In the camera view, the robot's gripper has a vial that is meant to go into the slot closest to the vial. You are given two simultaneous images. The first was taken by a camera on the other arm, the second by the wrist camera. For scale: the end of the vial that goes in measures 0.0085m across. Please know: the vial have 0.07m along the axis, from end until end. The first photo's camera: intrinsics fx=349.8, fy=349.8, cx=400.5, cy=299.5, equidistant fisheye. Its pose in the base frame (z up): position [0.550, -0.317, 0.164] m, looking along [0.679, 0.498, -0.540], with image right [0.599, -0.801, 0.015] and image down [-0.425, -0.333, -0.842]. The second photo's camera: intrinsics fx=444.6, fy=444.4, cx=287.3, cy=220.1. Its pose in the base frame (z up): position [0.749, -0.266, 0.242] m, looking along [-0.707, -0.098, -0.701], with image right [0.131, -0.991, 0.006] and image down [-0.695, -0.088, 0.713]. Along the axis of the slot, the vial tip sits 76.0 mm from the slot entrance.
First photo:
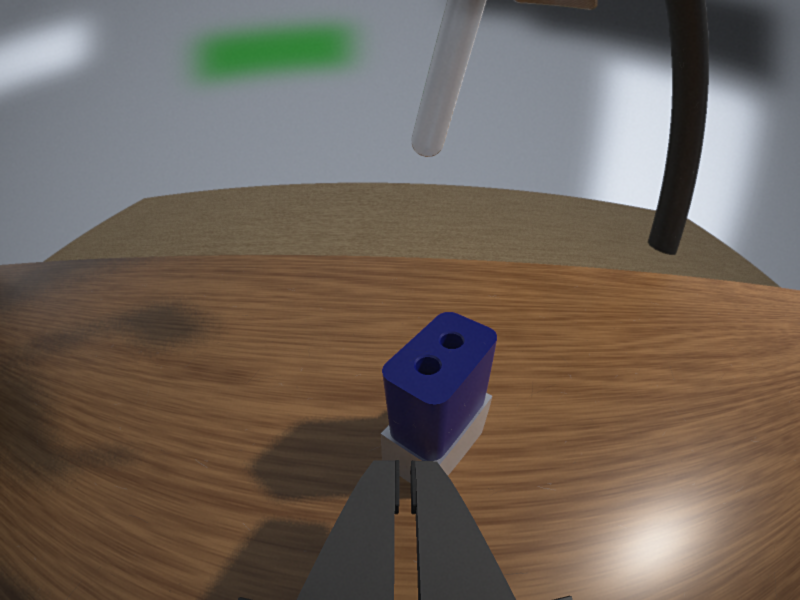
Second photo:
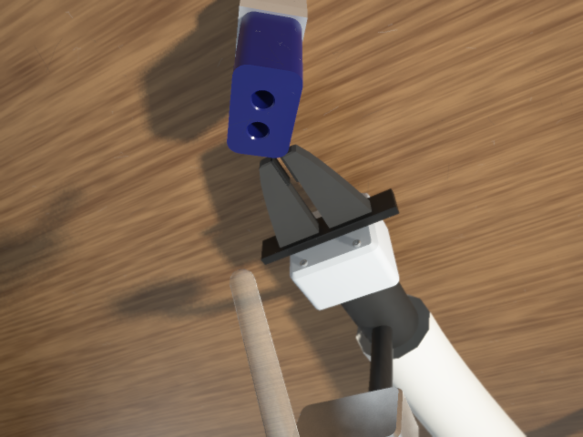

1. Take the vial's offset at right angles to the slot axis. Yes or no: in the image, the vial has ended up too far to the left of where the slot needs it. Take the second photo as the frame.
Yes
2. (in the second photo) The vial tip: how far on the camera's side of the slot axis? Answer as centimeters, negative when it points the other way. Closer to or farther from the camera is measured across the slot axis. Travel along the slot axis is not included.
+0.22
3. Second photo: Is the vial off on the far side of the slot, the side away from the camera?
No
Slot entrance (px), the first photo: (427, 364)
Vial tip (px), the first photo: (423, 155)
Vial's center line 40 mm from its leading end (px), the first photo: (464, 9)
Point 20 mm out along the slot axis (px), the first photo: (428, 324)
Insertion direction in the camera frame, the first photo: [0.05, 0.80, 0.60]
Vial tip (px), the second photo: (239, 271)
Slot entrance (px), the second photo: (258, 131)
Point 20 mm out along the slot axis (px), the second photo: (255, 161)
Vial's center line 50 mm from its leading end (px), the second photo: (279, 422)
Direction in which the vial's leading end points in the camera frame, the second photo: [-0.28, -0.75, 0.60]
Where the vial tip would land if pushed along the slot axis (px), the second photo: (253, 126)
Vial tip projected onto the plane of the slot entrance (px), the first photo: (425, 358)
